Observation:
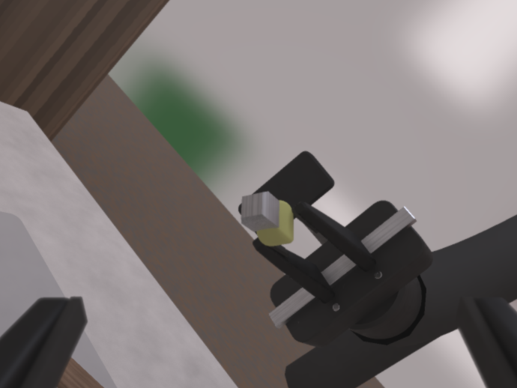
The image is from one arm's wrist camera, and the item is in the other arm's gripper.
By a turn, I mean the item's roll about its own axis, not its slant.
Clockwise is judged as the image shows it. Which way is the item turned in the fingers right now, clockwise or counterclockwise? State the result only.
Clockwise

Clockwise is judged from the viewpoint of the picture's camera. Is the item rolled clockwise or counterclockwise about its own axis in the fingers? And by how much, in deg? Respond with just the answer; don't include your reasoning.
Clockwise, 31.8°

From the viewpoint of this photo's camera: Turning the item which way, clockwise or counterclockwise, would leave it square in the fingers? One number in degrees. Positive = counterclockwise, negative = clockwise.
31.8
